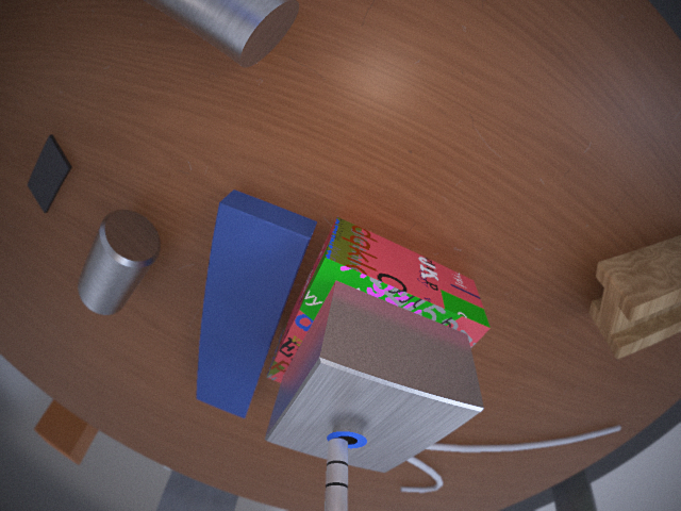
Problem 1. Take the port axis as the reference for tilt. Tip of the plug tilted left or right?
Left
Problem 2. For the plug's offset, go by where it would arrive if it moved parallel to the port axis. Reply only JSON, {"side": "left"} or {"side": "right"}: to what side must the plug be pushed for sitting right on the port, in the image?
{"side": "right"}
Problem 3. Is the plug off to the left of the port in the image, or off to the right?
It's off to the left.
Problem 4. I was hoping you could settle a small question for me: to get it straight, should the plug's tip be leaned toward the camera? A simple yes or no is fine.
Yes
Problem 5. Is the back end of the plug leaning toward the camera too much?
Yes
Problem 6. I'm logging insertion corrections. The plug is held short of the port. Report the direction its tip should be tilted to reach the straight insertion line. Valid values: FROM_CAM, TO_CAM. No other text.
TO_CAM
